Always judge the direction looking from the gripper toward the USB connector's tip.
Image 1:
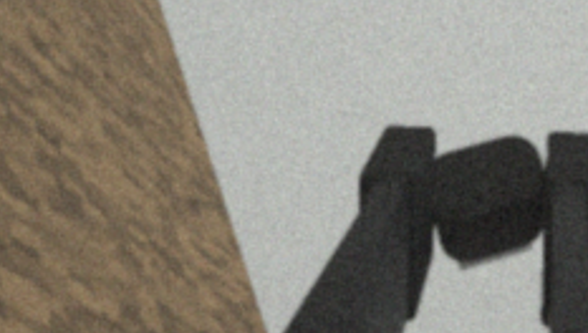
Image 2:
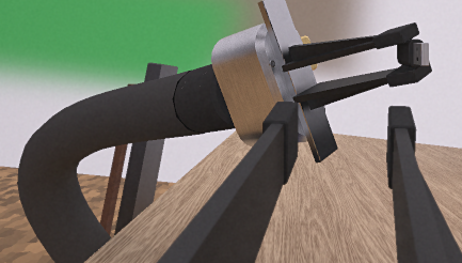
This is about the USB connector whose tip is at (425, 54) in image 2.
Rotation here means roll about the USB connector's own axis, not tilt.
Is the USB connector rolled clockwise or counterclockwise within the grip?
Counterclockwise
